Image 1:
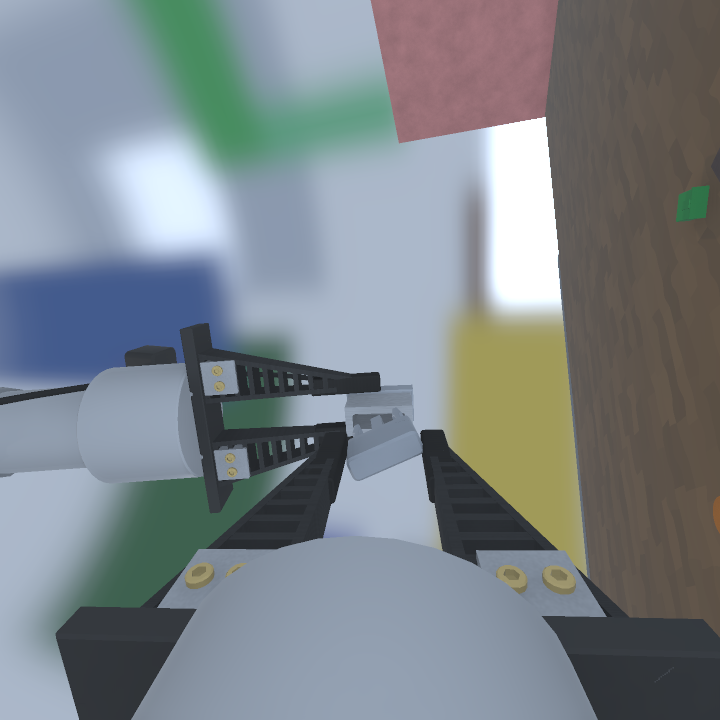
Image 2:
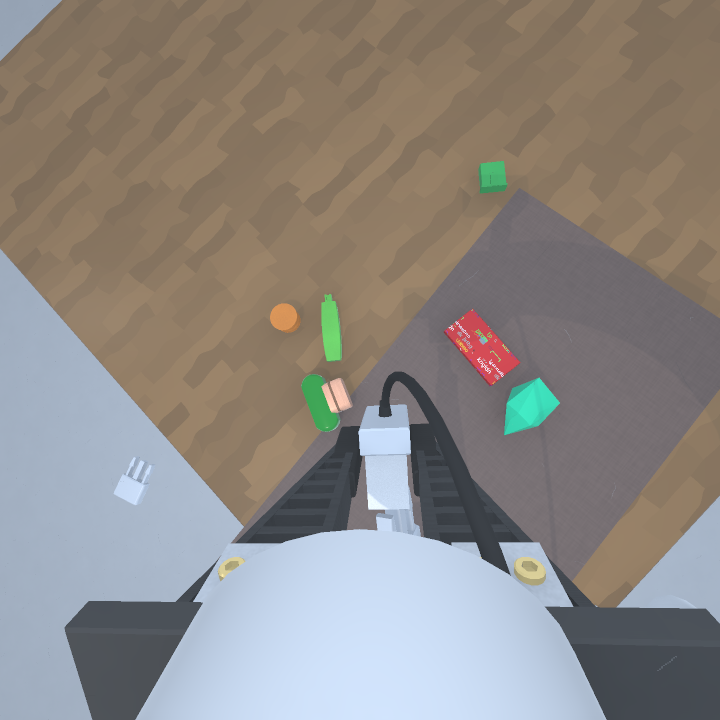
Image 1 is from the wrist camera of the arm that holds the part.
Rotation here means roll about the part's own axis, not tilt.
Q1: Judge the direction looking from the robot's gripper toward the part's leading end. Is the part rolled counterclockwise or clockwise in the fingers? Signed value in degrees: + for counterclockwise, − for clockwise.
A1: +21
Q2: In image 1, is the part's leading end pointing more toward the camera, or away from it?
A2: Away
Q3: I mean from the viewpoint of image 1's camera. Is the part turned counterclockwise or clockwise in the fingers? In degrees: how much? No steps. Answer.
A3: Counterclockwise, 21°
